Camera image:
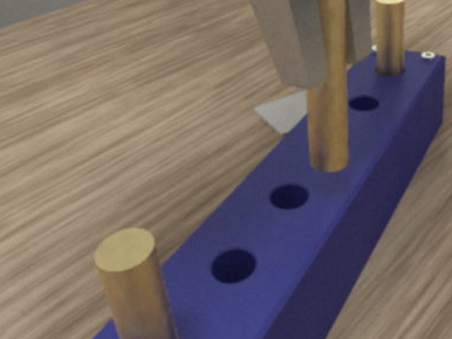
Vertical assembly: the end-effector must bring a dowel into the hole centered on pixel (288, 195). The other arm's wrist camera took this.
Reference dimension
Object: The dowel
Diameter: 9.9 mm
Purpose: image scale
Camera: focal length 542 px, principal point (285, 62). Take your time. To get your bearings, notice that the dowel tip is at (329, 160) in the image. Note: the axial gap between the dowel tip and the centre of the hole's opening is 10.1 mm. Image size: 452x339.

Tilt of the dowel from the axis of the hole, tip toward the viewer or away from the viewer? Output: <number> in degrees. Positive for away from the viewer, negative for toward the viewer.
-1
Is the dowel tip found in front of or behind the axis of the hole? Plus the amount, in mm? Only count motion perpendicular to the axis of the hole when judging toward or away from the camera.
behind, 0.4 mm
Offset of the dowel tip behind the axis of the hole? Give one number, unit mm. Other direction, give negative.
0.4
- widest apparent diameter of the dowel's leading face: 38 px
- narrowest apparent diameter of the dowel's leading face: 22 px
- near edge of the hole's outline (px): (289, 208)
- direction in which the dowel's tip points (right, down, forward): [0.07, 0.91, 0.42]
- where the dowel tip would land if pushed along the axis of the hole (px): (331, 191)
